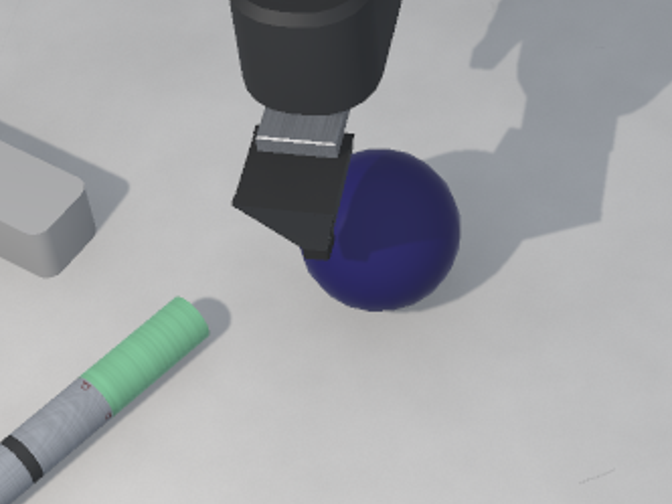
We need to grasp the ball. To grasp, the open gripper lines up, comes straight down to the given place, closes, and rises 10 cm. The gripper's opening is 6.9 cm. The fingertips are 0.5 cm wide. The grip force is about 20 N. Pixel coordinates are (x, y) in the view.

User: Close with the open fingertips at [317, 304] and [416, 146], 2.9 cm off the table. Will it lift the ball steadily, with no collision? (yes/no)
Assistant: yes
